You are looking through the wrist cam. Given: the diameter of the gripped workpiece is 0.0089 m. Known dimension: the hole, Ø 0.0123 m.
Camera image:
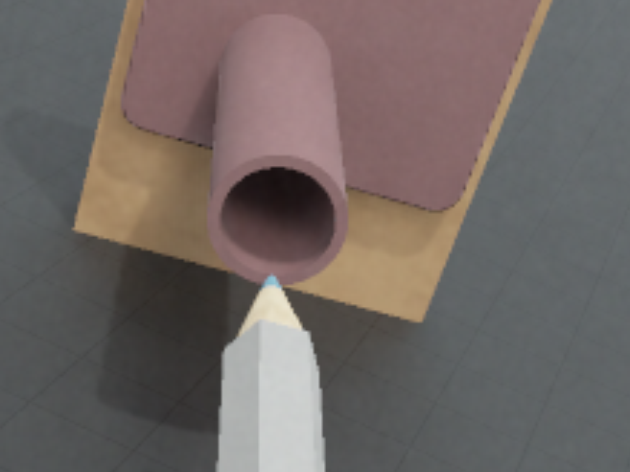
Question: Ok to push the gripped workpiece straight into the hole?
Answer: Yes. It's lined up and straight, so slide it straight in.
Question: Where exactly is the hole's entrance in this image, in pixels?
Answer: [277, 222]
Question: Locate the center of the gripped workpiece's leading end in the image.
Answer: [271, 279]
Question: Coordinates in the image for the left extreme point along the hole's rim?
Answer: [219, 222]
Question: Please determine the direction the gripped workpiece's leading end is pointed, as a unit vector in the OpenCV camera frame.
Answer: [0.00, -0.57, 0.82]
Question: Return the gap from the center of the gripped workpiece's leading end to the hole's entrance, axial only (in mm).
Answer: 11.8 mm
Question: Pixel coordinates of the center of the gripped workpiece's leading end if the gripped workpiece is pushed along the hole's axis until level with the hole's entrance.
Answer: [271, 228]
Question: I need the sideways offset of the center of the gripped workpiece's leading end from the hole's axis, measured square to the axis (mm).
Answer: 1.0 mm
